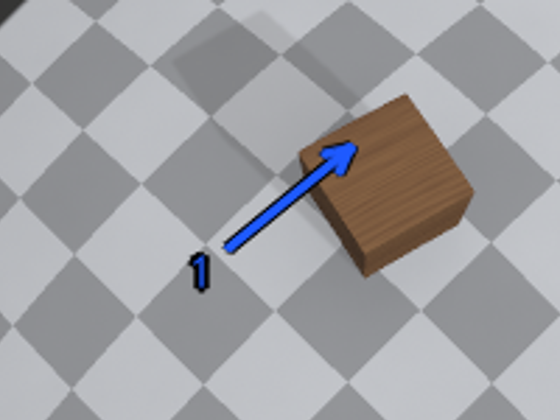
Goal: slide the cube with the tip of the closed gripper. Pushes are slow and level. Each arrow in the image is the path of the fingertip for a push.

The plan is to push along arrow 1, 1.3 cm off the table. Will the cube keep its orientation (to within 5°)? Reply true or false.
false
